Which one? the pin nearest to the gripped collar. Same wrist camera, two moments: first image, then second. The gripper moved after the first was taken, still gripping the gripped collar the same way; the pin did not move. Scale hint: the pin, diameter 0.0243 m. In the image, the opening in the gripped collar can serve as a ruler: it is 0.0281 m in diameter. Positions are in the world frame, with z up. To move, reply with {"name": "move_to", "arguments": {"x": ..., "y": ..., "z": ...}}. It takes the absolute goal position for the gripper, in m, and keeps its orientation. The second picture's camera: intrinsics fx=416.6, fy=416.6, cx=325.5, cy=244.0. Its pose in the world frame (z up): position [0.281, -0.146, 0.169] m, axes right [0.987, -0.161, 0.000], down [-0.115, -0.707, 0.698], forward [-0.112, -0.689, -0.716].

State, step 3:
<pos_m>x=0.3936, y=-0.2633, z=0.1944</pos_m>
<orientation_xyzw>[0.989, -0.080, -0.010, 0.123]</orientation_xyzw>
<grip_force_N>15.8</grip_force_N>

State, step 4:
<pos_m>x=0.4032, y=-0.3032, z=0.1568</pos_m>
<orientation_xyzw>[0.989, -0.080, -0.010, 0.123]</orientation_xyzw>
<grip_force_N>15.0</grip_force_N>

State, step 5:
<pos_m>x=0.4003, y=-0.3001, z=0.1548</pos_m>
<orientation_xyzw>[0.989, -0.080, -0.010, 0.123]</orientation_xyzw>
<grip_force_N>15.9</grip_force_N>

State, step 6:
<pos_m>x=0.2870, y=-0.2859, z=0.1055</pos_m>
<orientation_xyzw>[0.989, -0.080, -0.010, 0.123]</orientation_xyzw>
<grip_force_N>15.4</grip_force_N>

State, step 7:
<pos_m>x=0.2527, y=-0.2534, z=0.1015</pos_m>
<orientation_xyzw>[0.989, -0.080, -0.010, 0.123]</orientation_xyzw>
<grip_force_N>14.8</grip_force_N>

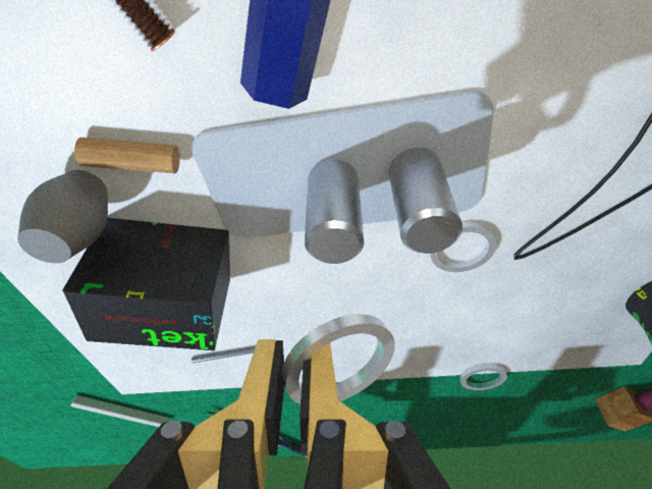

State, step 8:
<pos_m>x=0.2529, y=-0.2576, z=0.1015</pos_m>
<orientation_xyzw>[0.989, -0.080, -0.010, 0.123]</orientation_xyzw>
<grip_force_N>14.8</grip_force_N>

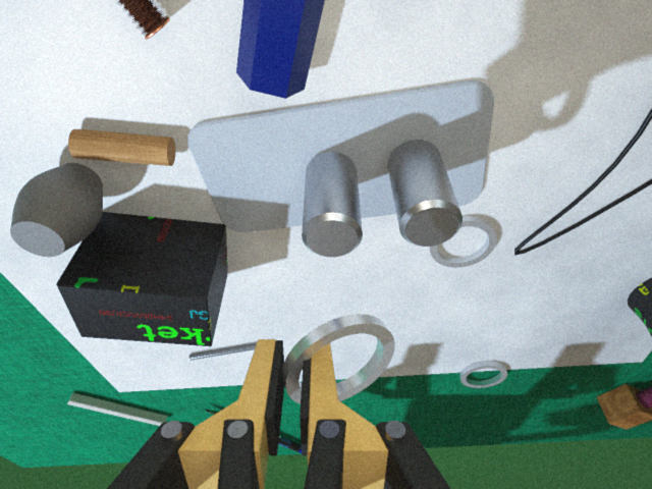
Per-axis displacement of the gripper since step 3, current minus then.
x=-0.1407, y=0.0057, z=-0.0929
